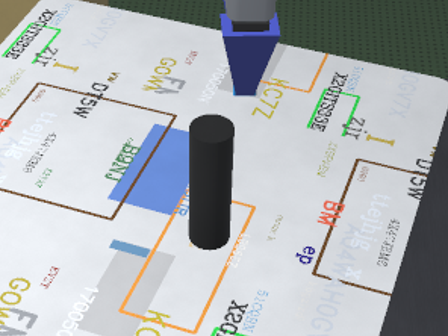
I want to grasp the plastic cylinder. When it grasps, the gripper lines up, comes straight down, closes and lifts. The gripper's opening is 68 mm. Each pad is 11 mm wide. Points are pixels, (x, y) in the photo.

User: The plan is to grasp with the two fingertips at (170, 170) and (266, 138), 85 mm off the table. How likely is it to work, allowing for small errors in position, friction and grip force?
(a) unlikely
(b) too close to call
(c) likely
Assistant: b
